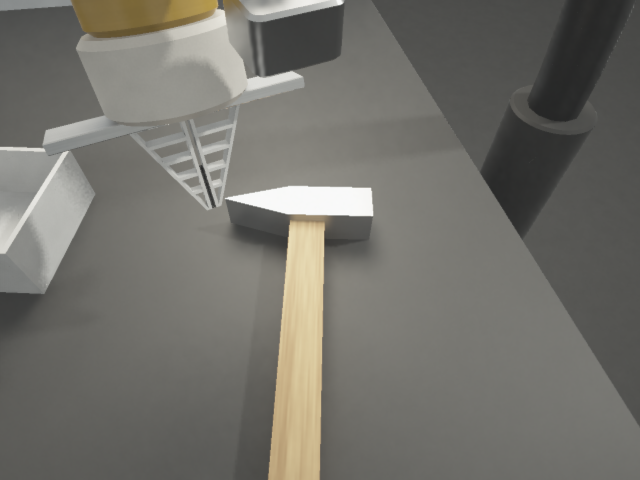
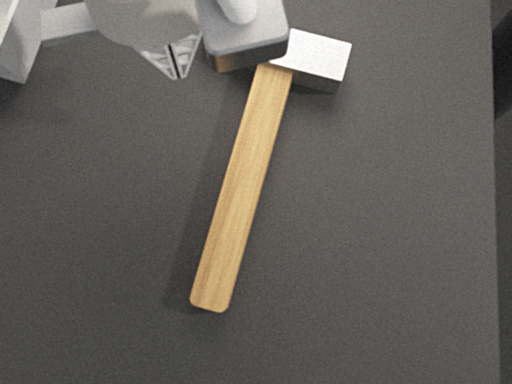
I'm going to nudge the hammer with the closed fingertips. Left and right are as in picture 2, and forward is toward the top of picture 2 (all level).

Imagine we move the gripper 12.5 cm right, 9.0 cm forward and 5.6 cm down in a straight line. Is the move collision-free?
Yes
